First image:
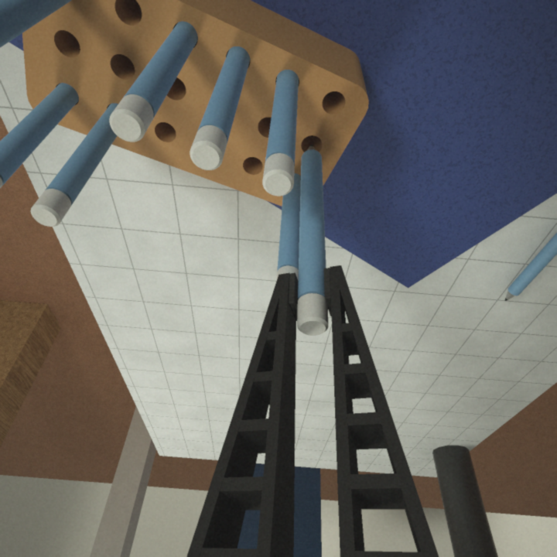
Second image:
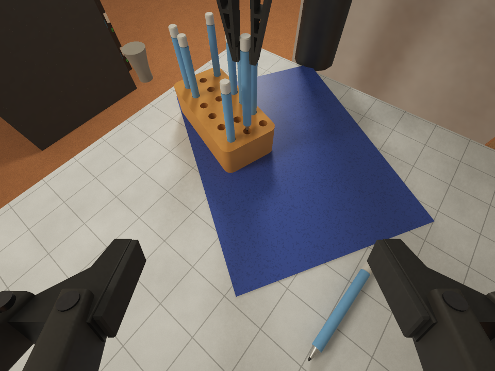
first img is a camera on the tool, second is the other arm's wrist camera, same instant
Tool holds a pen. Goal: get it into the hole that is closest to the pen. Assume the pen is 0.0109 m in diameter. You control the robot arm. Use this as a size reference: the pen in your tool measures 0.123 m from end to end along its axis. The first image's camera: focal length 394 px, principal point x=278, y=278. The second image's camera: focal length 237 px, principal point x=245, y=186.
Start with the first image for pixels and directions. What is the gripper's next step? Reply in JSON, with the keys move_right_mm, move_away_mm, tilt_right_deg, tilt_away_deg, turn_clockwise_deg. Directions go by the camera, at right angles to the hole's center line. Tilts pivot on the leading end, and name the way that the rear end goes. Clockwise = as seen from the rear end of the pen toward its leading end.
{"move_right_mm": 0.2, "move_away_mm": 0.1, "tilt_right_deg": 0, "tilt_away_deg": 0, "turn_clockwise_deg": 0}
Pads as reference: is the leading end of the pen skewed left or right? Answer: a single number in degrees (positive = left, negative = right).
0
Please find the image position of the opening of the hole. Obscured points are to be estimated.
x=311, y=145
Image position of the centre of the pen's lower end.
x=311, y=145
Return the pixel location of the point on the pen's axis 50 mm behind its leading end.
x=311, y=200
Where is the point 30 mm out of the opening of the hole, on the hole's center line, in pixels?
x=311, y=175
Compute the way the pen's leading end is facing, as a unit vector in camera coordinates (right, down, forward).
[0.05, -0.74, 0.67]
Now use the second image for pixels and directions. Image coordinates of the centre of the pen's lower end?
x=247, y=130
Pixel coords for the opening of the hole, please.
x=247, y=131
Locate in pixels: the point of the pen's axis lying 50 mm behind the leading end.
x=246, y=101
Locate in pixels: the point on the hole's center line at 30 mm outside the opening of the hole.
x=247, y=114
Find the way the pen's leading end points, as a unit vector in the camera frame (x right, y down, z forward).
[0.02, 0.50, 0.87]
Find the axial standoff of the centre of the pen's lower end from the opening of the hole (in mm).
0.2 mm
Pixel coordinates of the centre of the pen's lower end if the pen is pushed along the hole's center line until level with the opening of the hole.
x=247, y=130
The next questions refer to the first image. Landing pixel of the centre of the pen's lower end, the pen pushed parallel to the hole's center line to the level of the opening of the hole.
x=311, y=145
